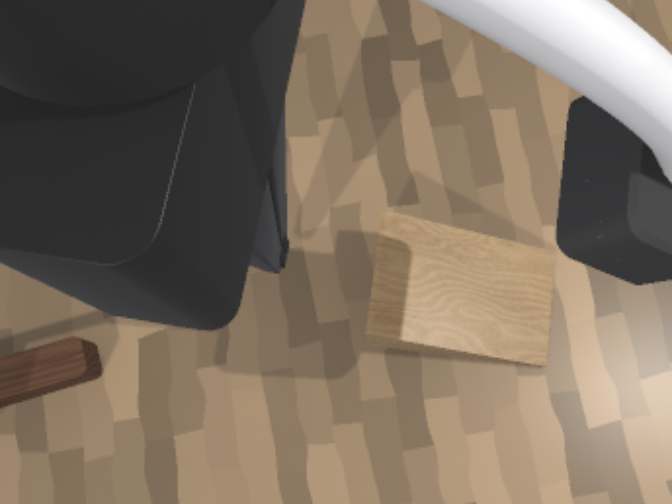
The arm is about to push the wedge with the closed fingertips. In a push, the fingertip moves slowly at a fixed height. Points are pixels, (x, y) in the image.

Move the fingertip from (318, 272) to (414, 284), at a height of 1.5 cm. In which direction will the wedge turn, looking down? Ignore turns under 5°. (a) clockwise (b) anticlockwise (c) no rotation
c

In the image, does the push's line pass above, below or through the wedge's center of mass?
Through it
